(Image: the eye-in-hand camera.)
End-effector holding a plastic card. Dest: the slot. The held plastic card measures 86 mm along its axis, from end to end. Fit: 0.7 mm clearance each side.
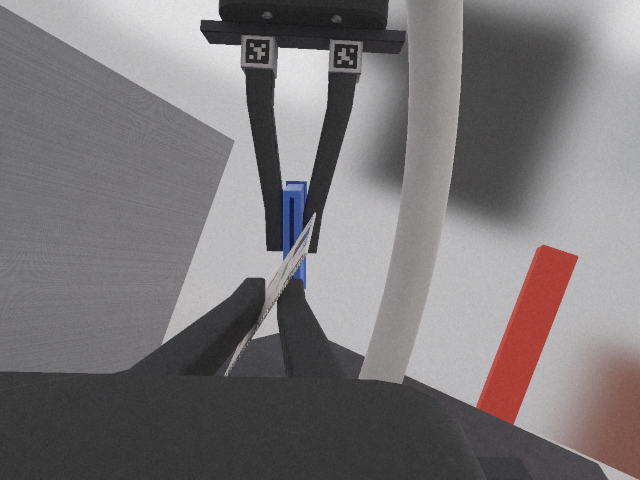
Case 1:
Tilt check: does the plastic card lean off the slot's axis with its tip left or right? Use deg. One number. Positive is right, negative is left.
1
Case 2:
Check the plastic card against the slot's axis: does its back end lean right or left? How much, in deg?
left, 1 degree
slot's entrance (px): (291, 250)
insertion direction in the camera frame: [0.01, -0.21, 0.98]
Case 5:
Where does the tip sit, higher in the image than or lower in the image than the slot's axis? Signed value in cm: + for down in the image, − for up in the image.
0.30
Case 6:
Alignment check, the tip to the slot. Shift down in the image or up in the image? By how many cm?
up, 0.30 cm
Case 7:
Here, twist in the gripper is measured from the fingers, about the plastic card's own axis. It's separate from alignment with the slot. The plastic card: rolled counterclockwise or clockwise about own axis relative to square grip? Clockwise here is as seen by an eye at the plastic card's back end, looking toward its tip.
clockwise
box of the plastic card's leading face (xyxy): [261, 214, 314, 295]
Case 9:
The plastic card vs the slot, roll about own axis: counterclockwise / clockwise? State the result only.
clockwise
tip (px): (287, 256)
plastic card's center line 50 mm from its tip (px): (276, 285)
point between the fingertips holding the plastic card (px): (274, 290)
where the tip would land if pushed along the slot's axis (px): (287, 255)
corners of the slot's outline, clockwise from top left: (289, 197), (294, 197), (293, 300), (289, 300)
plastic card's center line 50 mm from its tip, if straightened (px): (277, 285)
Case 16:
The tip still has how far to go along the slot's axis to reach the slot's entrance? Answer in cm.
Unclear from nearly end-on: about 0.00 to 1.40 cm. A side view would settle it.
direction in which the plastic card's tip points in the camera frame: [0.03, -0.21, 0.98]
